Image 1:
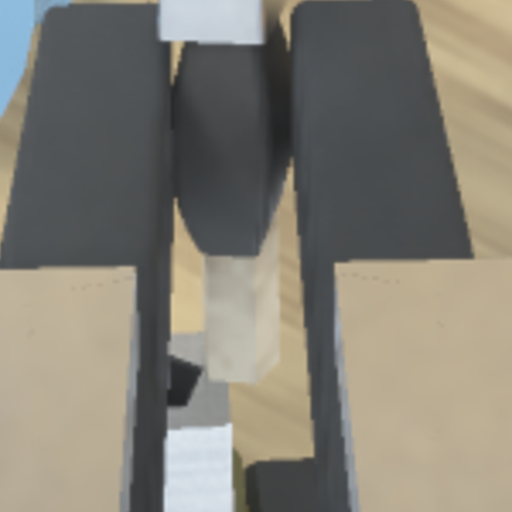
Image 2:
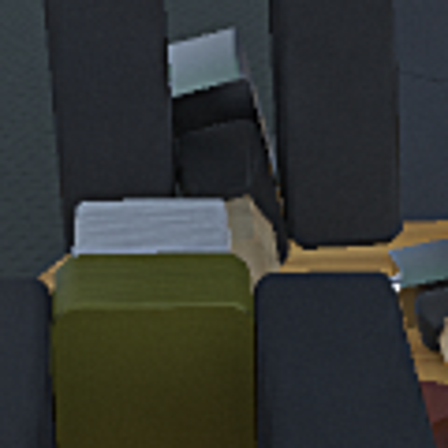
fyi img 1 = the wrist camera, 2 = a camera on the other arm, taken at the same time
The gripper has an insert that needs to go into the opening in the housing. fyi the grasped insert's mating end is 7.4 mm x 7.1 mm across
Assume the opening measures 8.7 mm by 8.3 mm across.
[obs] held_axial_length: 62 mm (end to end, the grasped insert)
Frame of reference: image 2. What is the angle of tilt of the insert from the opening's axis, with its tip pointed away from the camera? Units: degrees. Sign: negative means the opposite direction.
-7.5
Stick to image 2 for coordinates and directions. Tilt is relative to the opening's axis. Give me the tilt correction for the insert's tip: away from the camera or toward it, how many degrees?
Away from the camera, 7.5°
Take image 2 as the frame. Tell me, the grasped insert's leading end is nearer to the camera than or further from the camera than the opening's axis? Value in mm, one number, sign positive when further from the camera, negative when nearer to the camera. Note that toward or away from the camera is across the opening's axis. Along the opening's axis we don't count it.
1.0
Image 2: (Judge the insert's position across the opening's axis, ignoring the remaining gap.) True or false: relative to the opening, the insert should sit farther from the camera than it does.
False
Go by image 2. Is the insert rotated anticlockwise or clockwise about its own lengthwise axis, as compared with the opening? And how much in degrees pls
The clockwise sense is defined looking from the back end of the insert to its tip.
Clockwise, 14.3°
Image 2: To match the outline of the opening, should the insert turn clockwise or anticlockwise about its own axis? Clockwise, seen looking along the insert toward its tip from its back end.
Anticlockwise
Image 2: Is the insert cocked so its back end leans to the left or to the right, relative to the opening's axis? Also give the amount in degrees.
Right, 0.1°
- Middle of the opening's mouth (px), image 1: (153, 380)
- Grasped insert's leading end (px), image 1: (239, 365)
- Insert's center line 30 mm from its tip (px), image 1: (232, 63)
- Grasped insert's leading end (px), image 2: (239, 273)
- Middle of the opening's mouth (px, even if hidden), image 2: (152, 271)
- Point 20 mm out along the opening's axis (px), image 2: (151, 184)
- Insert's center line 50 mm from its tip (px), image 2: (222, 135)
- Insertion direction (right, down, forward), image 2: [0.00, 0.30, -0.95]
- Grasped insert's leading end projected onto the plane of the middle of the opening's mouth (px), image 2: (240, 276)
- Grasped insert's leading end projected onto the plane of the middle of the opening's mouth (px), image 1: (239, 371)
